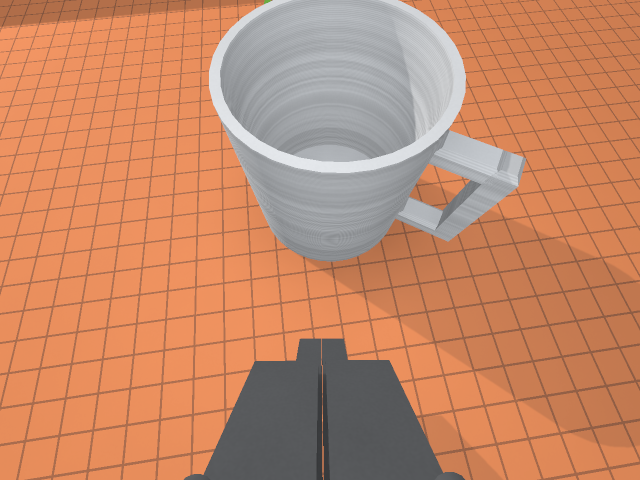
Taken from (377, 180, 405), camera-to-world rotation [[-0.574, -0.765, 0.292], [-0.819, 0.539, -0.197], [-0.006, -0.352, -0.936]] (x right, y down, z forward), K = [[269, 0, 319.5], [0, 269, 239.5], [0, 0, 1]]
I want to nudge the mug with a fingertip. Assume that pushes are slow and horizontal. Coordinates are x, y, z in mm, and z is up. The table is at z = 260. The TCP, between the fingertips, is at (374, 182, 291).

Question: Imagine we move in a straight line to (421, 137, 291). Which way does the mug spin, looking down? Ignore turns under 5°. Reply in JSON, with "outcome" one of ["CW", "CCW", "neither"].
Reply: {"outcome": "neither"}

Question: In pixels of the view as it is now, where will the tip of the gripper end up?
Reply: (342, 205)

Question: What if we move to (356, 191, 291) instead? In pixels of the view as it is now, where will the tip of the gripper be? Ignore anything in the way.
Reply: (331, 410)

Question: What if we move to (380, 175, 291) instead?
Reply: (328, 327)

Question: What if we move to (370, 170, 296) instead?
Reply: (352, 341)

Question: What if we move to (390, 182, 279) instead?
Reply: (301, 319)

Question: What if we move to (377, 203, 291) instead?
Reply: (272, 380)
